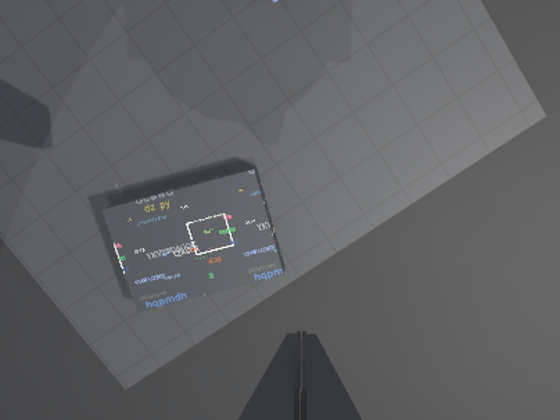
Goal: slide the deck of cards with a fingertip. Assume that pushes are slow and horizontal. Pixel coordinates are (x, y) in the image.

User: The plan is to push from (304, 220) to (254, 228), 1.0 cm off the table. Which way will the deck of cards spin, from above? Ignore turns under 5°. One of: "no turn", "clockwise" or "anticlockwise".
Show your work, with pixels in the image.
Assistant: In the image, it goes mostly left.
The center of mass is at (196, 239).
The push's line passes through the center of mass.
Pushing left, through the center of mass, slides it with almost no turn.
Answer: no turn
